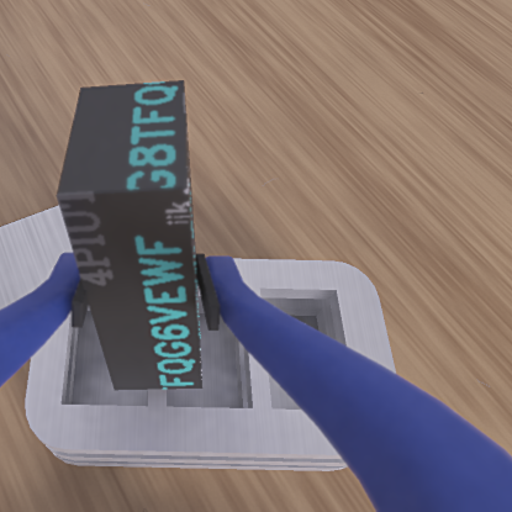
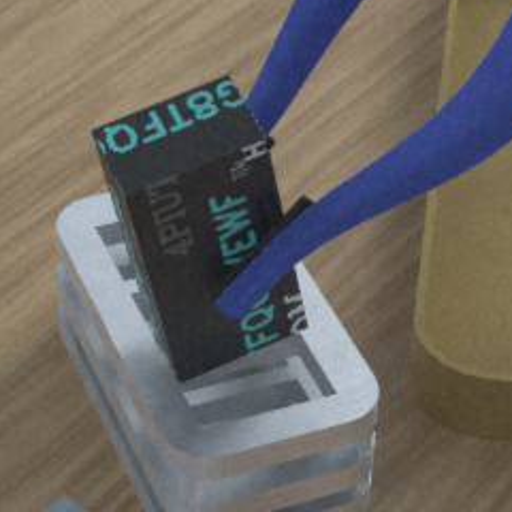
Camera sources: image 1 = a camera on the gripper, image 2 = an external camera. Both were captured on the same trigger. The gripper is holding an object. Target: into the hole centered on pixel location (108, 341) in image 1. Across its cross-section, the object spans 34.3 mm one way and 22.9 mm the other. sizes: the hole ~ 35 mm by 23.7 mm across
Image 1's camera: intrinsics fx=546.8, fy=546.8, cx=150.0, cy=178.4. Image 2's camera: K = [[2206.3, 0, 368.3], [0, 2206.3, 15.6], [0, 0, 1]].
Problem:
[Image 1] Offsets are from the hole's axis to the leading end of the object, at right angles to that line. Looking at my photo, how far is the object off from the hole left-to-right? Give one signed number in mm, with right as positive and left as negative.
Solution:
+14.7 mm

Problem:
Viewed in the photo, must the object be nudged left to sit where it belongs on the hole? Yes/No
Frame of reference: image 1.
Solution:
Yes

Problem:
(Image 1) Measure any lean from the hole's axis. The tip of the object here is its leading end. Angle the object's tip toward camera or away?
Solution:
away

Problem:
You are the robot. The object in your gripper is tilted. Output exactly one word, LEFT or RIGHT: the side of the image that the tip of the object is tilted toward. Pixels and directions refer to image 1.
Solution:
RIGHT

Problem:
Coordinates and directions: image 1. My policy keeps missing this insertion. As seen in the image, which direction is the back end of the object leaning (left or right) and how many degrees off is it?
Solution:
Left, 6 degrees
